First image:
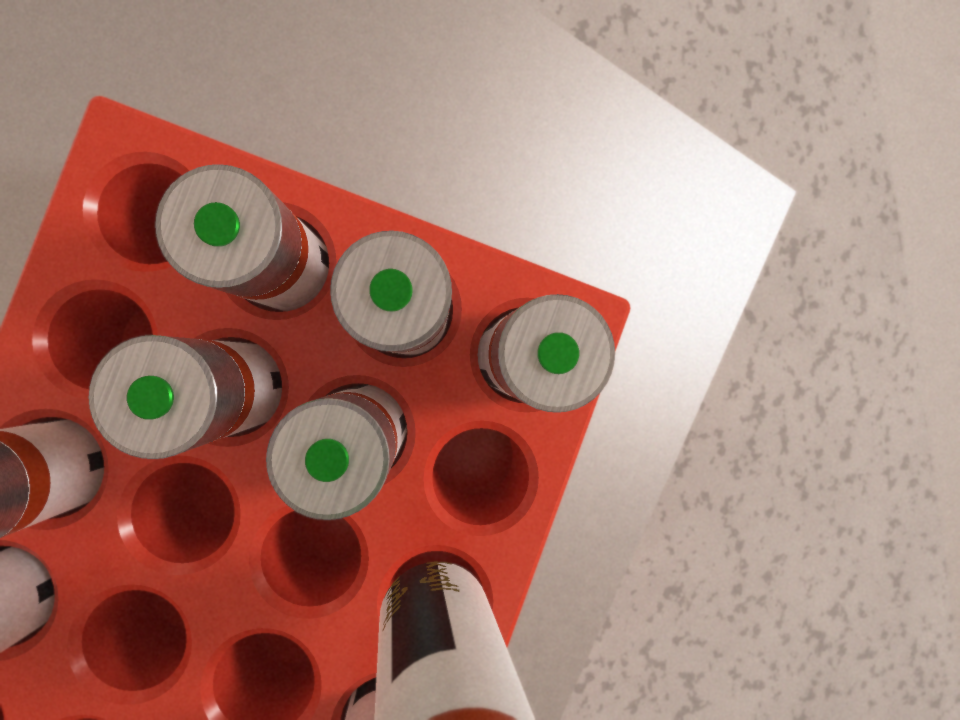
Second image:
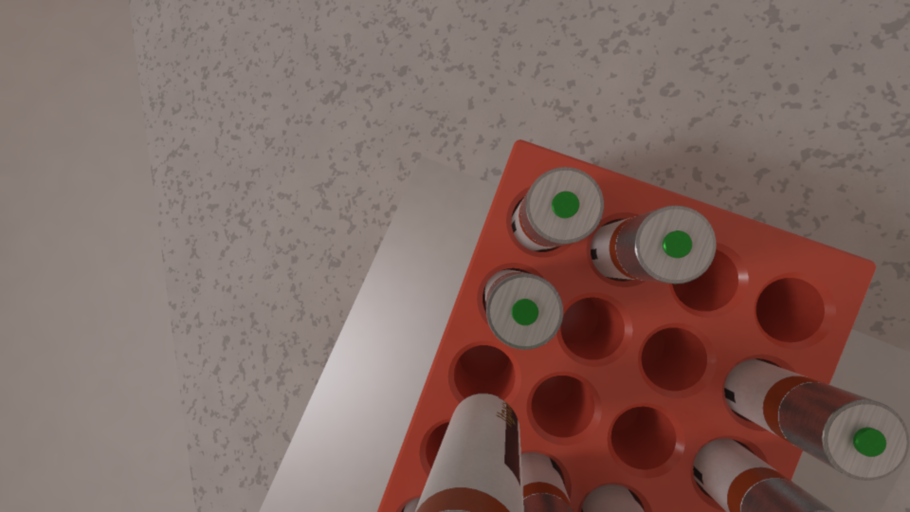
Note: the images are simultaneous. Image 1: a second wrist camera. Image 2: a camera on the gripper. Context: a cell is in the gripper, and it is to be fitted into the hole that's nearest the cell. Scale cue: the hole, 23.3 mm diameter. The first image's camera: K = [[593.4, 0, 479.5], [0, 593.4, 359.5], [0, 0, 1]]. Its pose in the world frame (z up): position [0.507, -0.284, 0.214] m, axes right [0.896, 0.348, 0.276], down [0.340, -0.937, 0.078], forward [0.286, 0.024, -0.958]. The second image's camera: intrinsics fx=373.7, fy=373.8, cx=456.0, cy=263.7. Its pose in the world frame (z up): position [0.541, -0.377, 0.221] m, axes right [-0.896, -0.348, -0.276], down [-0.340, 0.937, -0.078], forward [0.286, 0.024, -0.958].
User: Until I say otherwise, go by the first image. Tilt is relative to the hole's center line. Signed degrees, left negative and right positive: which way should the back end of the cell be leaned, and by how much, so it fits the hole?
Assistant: -4°
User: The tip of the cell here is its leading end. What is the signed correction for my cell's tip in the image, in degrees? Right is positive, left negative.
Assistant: 4°
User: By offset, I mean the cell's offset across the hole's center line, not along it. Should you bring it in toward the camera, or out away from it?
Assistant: Out away from it
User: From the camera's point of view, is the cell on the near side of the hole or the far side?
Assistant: The near side.
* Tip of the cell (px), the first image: [434, 615]
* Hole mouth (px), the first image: [435, 603]
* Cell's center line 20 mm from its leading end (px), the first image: [443, 668]
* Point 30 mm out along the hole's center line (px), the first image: [434, 669]
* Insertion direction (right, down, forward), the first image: [-0.07, 0.00, 1.00]
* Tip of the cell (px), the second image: [485, 427]
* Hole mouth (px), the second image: [484, 377]
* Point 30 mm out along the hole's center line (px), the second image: [484, 408]
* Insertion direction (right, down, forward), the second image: [0.07, 0.00, 1.00]
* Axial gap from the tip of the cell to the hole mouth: 25.0 mm
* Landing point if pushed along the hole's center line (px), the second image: [484, 398]
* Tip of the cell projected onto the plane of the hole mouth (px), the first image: [435, 569]
